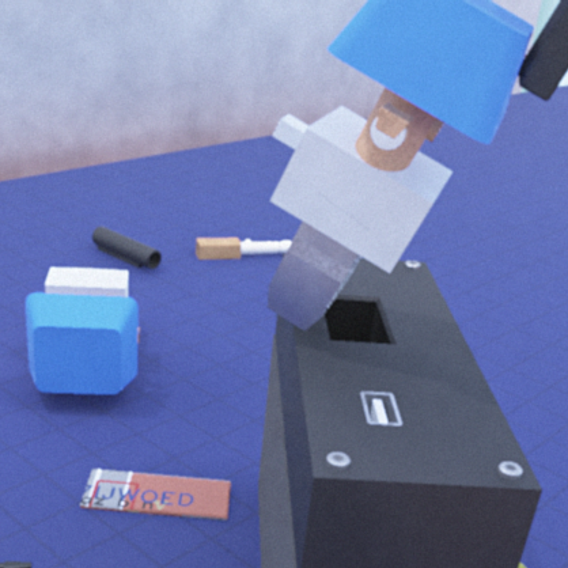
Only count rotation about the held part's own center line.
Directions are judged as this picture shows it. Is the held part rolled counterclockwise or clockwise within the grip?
clockwise

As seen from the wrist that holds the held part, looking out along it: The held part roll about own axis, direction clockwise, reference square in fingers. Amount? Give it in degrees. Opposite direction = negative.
4.9

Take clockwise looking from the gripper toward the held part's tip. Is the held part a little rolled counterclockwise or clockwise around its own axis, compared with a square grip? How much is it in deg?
clockwise, 4.9 degrees
